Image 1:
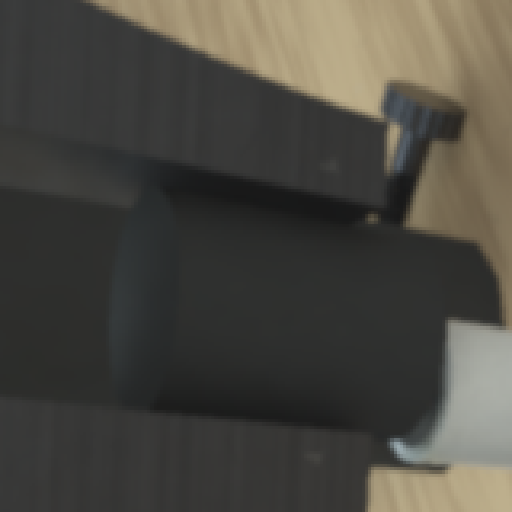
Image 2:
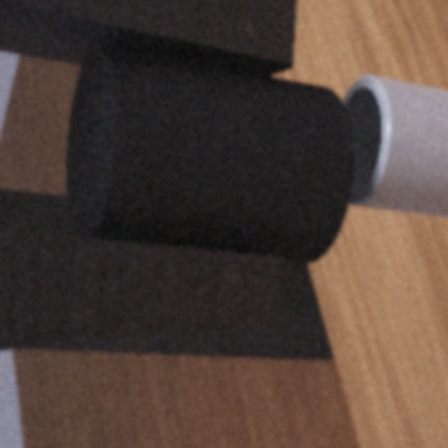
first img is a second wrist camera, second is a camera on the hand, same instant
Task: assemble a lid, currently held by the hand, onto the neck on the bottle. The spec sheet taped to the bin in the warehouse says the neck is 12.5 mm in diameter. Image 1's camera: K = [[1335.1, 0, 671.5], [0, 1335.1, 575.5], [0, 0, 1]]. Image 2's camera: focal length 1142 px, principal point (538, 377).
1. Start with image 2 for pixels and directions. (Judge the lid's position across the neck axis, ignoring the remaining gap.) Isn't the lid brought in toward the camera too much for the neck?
No

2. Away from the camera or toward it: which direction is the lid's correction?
Toward the camera.

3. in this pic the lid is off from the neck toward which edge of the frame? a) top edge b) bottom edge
b

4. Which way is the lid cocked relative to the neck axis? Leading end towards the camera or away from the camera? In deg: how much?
0.0°
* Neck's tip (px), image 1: (414, 389)
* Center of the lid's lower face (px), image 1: (400, 341)
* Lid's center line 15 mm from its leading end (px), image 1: (221, 314)
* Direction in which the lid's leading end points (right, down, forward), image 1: [0.79, 0.03, 0.62]
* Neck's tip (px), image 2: (357, 140)
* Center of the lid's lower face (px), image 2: (316, 176)
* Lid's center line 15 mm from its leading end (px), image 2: (158, 154)
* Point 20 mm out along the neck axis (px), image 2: (144, 106)
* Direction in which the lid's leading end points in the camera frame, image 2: [0.82, 0.03, 0.57]
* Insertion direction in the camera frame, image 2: [0.82, 0.03, 0.57]
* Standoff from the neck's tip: 0.29 cm
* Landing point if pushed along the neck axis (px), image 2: (344, 179)
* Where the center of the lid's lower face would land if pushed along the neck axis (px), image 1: (431, 346)

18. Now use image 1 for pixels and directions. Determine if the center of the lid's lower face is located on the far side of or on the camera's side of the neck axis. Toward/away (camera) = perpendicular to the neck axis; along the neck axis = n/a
Camera's side
